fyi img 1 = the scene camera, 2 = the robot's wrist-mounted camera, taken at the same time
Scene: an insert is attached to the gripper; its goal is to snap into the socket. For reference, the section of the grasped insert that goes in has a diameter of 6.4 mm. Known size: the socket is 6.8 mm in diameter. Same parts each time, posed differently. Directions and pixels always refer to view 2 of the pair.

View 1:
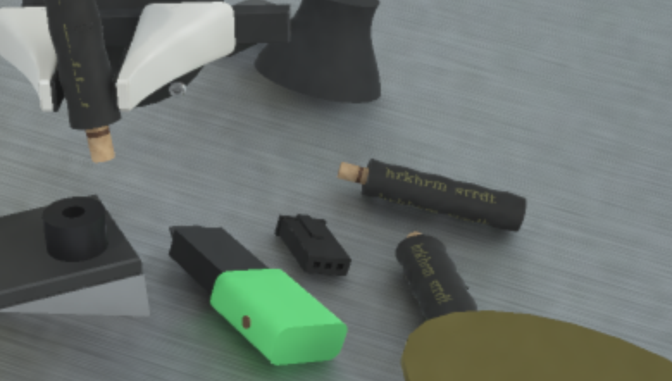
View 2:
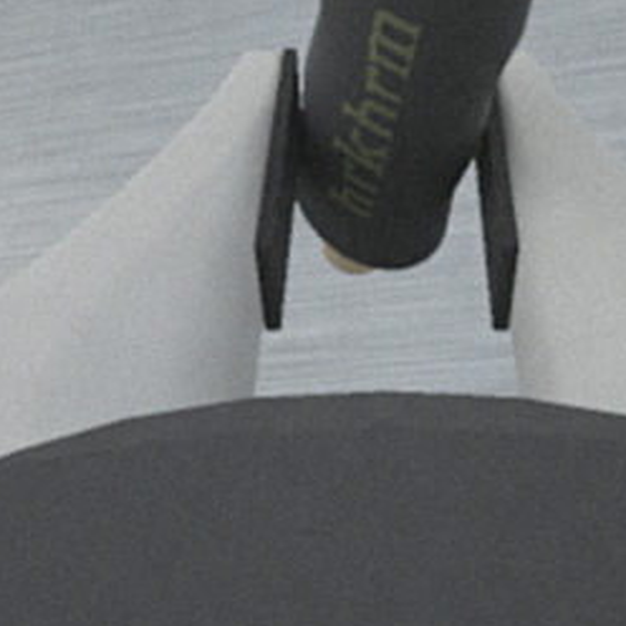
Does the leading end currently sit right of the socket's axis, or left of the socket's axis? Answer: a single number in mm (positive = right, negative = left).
-16.0
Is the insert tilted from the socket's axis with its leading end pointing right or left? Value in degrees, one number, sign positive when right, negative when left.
-10.0
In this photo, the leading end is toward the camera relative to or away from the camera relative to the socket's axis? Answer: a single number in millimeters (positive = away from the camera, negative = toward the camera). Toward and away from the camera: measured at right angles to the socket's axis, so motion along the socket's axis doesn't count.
17.2
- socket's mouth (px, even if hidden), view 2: (495, 557)

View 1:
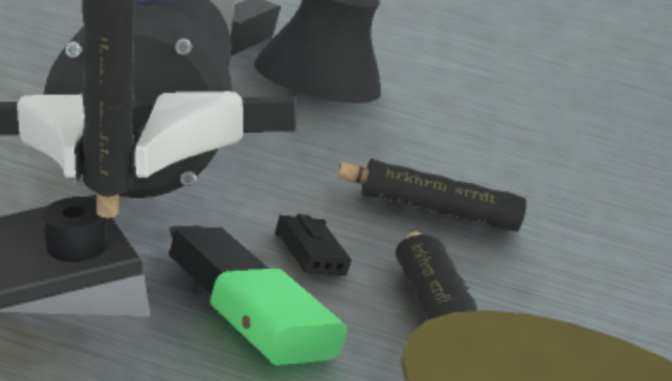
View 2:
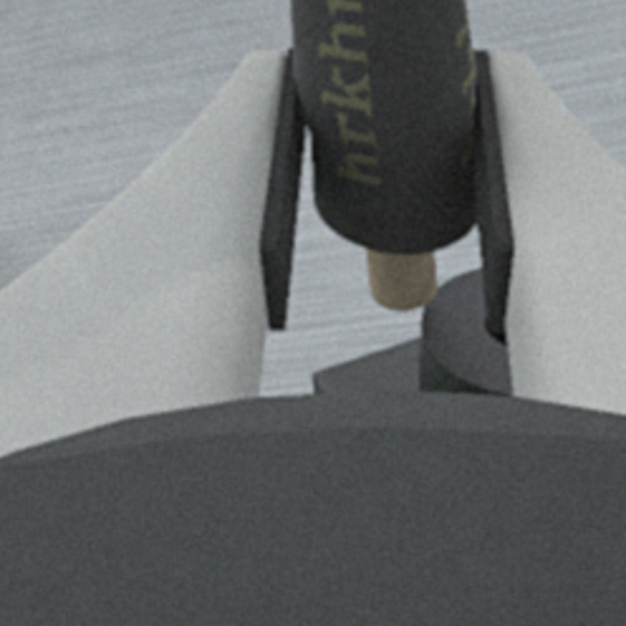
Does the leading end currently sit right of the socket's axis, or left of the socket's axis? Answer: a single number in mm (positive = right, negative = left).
-11.1
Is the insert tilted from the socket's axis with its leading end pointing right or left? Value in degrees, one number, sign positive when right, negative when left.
4.9
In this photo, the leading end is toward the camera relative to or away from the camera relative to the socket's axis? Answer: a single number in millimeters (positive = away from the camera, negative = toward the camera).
2.0
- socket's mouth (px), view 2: (520, 324)

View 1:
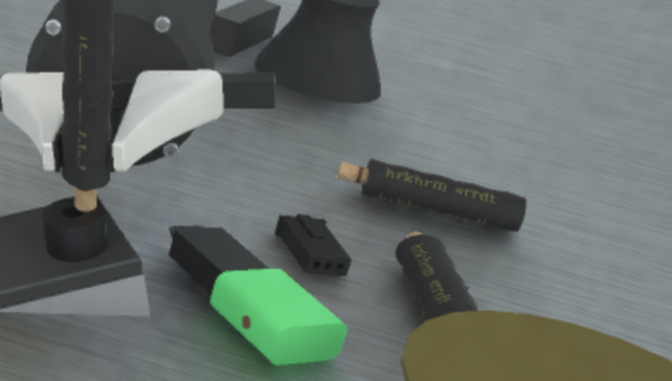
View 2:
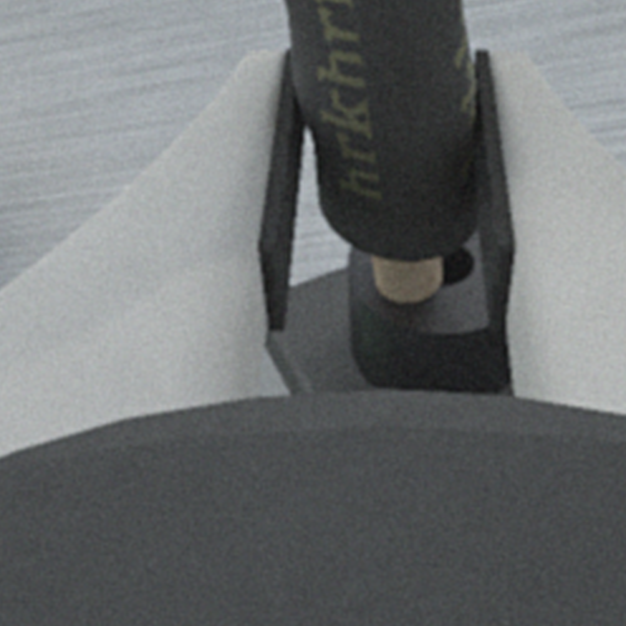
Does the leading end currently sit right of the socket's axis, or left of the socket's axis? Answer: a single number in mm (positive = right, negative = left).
-3.0
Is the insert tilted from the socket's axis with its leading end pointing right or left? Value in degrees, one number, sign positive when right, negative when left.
6.3
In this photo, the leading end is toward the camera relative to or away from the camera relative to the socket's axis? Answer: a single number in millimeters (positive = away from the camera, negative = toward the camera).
-3.0
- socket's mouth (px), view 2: (440, 261)

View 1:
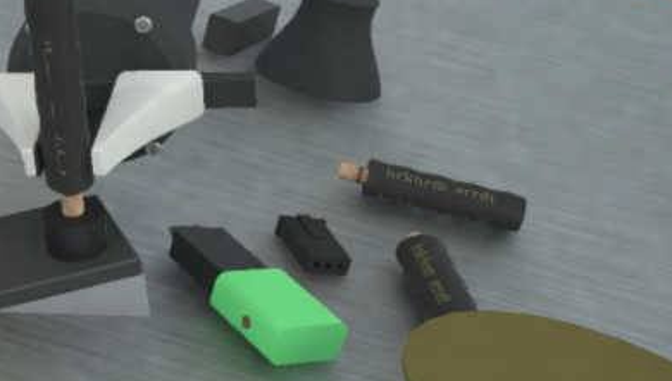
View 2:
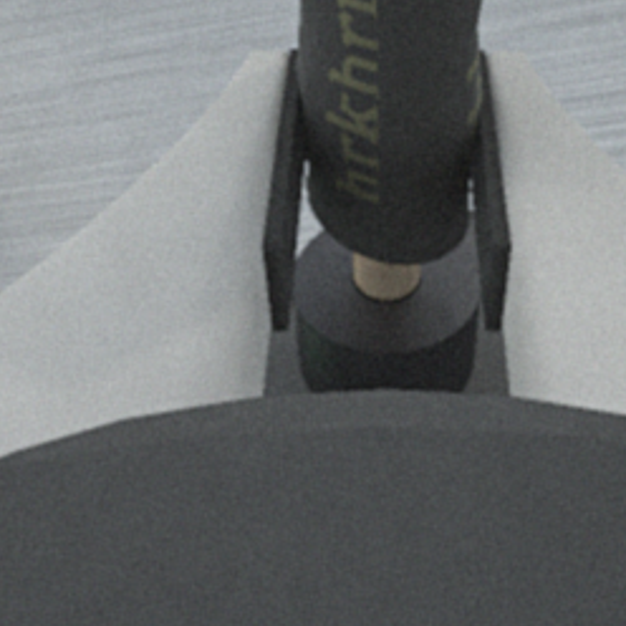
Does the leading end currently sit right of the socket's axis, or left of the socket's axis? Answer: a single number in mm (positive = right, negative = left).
0.0
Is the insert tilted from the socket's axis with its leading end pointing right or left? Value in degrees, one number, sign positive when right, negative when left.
0.0
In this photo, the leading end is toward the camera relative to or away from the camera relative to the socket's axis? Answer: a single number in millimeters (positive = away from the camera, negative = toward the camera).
0.0
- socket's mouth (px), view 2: (387, 276)

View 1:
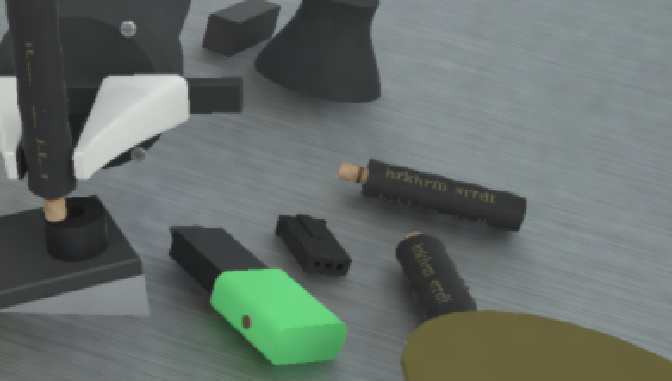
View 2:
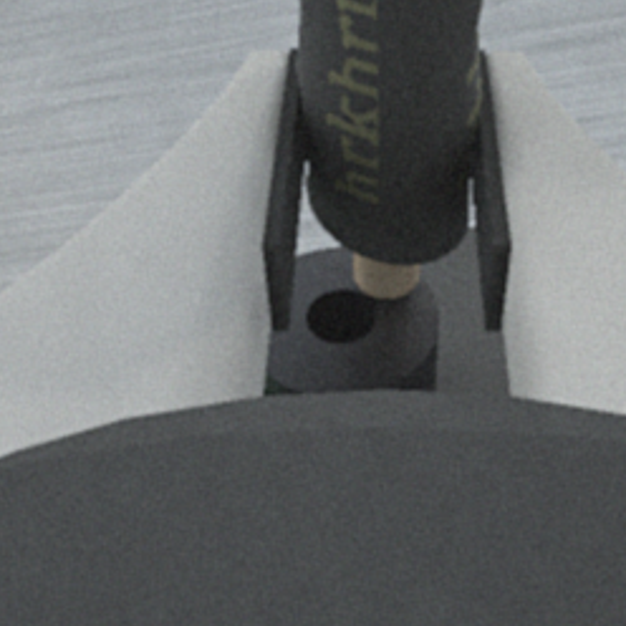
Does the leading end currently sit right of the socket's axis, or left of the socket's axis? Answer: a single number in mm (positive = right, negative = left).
4.4
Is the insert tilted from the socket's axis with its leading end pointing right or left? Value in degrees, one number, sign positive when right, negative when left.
0.0
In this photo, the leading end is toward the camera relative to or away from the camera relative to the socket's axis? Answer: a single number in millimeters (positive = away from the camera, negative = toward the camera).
4.3
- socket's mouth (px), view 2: (341, 315)
